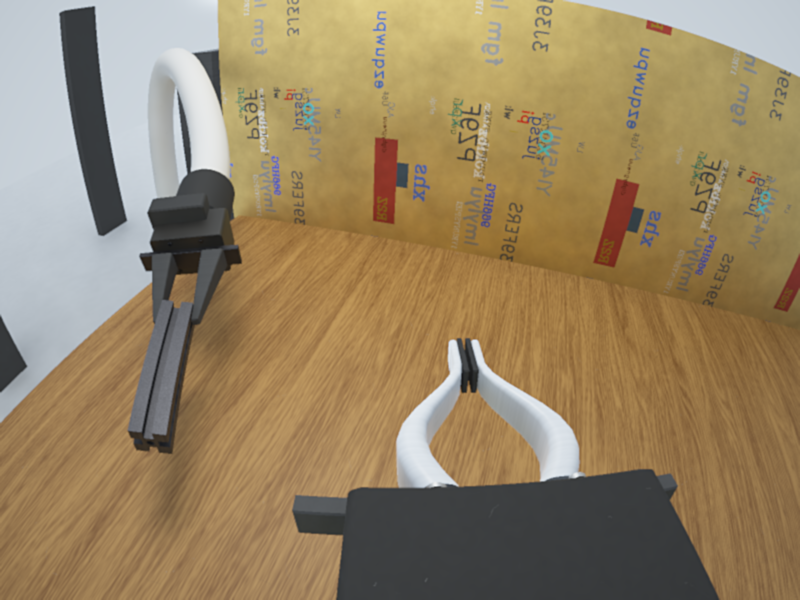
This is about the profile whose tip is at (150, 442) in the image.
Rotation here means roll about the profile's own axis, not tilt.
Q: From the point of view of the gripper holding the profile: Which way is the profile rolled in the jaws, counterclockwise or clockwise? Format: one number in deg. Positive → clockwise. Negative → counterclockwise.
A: -11
